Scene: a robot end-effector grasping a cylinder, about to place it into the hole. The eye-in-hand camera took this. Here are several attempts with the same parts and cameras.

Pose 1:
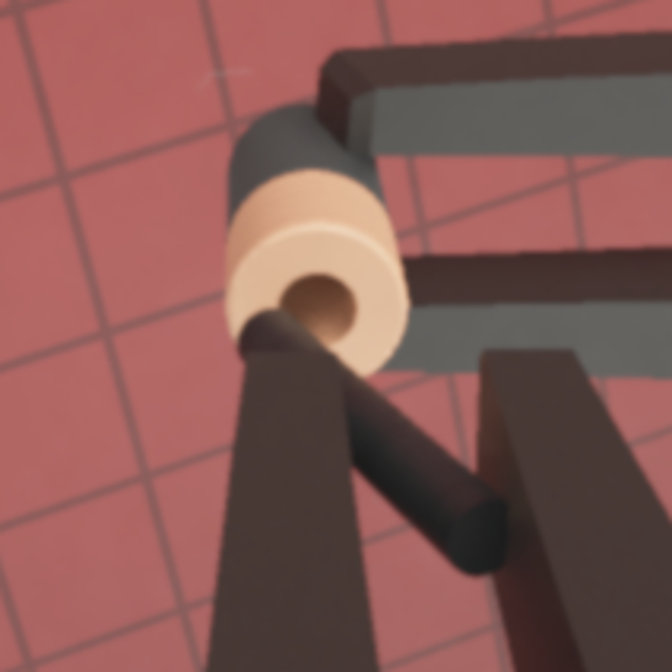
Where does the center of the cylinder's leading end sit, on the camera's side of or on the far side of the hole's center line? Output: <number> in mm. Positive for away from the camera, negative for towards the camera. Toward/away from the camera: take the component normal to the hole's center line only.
0.6

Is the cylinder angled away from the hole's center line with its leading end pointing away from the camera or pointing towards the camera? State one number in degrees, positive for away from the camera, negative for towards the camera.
0

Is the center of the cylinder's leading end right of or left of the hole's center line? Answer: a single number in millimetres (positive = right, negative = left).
-4.2
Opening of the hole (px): [317, 310]
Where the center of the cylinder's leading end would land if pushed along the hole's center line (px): [266, 320]
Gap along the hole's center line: 4.0 mm

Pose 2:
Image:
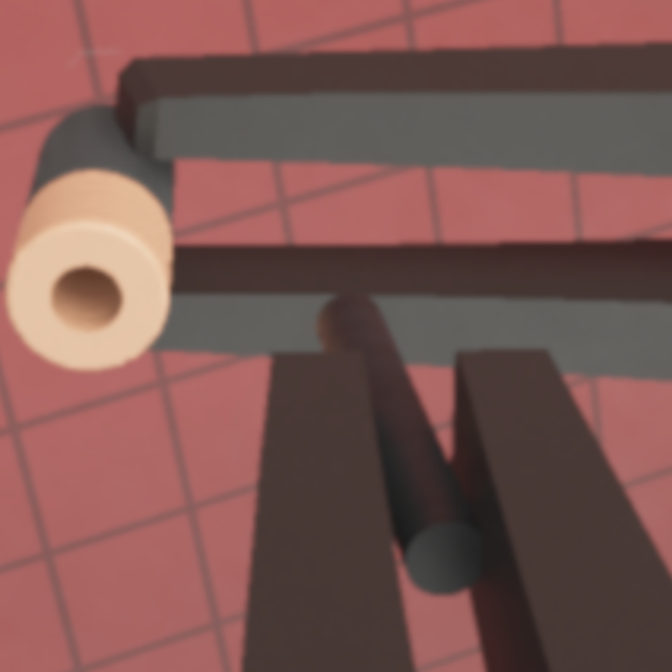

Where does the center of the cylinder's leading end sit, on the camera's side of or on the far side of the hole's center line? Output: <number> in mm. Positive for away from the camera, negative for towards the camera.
-8.0

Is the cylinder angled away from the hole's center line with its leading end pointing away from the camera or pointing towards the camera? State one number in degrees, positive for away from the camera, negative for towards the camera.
1

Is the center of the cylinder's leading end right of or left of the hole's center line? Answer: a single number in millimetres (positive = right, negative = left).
22.4
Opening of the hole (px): [86, 298]
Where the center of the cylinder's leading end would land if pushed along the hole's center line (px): [335, 222]
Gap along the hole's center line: 21.8 mm
